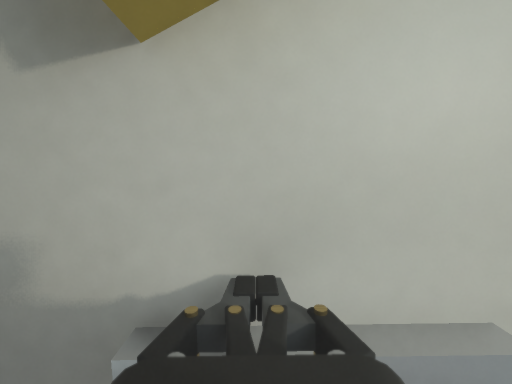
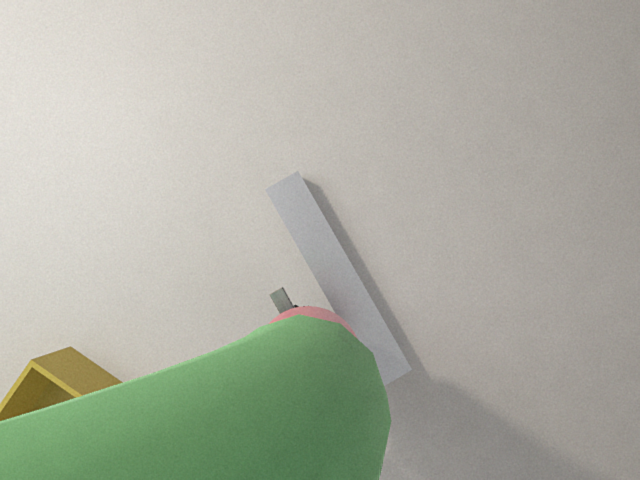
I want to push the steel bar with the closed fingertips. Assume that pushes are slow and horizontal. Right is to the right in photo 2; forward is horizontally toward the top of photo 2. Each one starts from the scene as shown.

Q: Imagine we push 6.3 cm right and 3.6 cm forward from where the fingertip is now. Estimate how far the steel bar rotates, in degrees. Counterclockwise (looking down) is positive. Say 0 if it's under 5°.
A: 29

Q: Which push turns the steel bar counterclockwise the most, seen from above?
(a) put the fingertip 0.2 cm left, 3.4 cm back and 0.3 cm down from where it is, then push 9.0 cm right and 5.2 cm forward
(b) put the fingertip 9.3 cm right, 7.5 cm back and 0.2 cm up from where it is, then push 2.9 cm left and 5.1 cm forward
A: (a)

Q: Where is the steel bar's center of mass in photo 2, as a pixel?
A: (337, 278)

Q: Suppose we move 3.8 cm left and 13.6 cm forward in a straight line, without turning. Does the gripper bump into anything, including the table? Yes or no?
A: Yes

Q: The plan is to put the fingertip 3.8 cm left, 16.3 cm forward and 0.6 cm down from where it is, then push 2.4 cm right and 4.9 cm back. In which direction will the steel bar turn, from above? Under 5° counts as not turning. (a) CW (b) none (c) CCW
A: b

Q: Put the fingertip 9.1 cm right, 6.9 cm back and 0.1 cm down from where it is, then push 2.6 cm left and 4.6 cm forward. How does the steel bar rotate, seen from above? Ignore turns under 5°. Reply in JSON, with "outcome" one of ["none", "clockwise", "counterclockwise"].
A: {"outcome": "none"}

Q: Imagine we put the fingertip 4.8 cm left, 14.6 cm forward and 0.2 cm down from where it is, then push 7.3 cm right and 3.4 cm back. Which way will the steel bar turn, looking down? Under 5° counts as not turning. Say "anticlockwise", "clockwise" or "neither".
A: clockwise

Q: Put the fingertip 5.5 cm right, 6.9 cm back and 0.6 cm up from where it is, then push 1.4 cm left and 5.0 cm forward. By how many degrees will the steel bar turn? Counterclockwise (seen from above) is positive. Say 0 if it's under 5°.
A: 0

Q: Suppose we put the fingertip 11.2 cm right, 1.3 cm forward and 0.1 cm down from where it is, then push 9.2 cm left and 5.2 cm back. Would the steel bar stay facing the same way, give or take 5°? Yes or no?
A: No

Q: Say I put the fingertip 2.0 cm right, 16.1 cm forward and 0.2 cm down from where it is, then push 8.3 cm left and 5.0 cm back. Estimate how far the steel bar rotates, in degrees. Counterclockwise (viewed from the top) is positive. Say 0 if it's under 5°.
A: 28

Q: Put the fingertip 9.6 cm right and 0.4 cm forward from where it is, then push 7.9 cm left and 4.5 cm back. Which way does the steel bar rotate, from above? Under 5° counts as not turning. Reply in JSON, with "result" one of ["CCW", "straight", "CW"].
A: {"result": "CW"}

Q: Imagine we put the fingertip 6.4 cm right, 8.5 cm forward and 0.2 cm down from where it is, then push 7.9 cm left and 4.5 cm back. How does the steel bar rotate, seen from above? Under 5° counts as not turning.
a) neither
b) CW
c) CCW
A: c

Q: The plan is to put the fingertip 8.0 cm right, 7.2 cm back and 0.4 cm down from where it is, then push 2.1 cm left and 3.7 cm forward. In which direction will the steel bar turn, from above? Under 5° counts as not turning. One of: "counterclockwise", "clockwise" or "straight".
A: straight
